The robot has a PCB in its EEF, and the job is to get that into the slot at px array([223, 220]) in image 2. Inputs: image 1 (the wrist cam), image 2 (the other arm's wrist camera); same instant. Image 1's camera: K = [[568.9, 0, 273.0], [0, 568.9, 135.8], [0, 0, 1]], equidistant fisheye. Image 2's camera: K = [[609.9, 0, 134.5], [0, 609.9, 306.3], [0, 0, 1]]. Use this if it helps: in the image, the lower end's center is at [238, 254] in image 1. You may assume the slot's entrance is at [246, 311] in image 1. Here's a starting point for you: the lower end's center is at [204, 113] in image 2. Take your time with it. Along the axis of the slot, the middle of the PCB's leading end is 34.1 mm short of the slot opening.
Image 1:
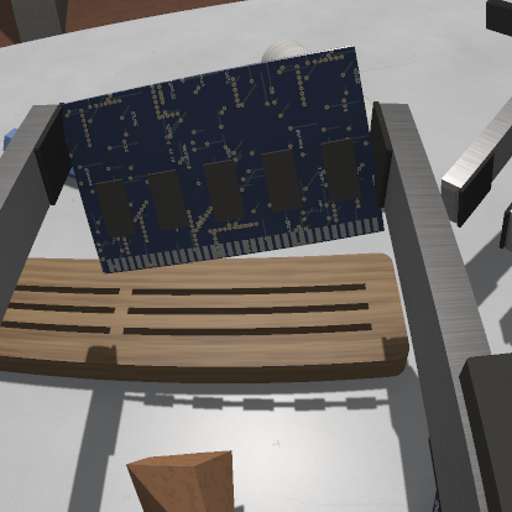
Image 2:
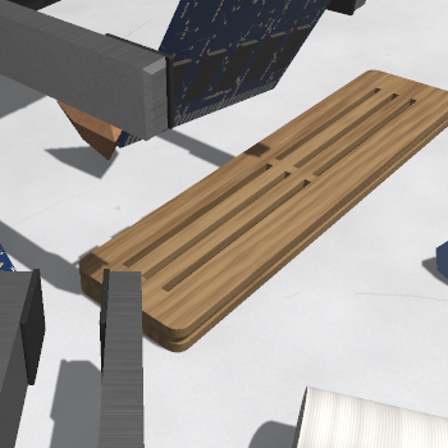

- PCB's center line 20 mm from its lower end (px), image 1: [221, 178]
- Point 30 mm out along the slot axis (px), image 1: [237, 241]
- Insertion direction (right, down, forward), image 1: [0.04, 0.82, 0.57]
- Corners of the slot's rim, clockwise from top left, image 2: [142, 274], [284, 171], [291, 174], [148, 278]
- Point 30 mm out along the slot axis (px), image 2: [230, 135]
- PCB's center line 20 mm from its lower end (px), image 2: [238, 54]
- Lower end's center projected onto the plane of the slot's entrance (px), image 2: [199, 210]
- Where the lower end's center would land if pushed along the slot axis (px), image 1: [248, 334]
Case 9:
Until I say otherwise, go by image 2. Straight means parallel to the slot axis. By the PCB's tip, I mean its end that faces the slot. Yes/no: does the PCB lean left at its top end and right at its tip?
no
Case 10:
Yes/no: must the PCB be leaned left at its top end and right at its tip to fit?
yes
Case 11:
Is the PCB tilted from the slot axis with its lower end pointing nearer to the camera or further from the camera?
Further
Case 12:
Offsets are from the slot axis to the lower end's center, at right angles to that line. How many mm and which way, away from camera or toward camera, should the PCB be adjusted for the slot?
4.4 mm toward the camera.
